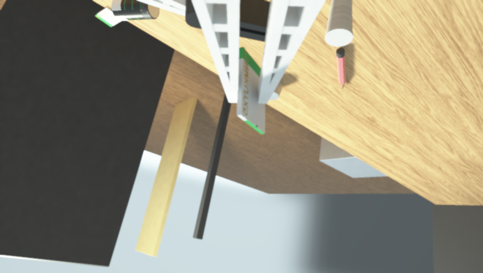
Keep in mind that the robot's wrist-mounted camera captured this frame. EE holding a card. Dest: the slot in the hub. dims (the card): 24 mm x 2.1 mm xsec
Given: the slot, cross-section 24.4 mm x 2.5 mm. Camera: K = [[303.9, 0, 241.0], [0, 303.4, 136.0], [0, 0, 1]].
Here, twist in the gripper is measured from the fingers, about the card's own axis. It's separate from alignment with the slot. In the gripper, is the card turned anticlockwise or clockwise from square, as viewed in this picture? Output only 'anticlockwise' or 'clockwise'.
anticlockwise

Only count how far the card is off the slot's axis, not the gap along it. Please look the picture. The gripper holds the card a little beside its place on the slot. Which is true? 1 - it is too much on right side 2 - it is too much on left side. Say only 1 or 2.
1

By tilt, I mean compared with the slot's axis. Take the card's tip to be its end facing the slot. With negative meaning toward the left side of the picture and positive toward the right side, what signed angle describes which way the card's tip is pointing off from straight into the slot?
+4.1°

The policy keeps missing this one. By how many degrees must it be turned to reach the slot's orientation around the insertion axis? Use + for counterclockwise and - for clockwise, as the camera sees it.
41.4°
